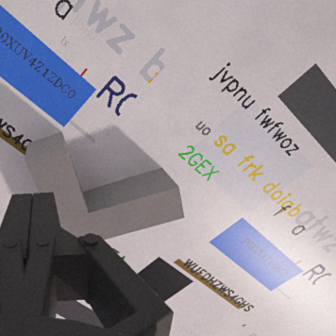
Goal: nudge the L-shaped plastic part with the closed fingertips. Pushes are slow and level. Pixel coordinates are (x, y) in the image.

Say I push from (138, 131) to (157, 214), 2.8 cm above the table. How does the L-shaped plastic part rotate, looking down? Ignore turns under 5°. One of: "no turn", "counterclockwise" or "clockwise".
clockwise
